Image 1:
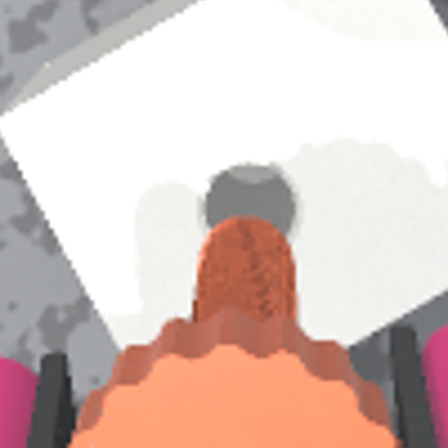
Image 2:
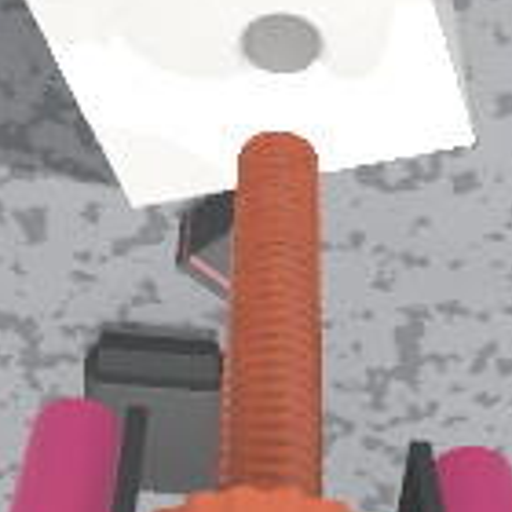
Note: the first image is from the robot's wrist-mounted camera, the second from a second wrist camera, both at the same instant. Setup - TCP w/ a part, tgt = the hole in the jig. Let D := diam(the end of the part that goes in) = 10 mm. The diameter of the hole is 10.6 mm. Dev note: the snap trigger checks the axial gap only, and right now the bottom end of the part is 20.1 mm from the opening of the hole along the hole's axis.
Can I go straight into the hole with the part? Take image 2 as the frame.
Yes. It's lined up and straight, so push it straight in.
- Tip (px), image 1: (247, 263)
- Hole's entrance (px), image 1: (249, 210)
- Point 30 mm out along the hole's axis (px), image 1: (245, 294)
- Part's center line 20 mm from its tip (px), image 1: (244, 333)
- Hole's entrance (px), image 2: (281, 49)
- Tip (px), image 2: (278, 157)
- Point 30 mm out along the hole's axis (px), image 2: (276, 221)
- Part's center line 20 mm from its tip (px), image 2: (274, 293)
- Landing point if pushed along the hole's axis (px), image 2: (281, 49)
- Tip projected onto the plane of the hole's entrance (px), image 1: (249, 210)
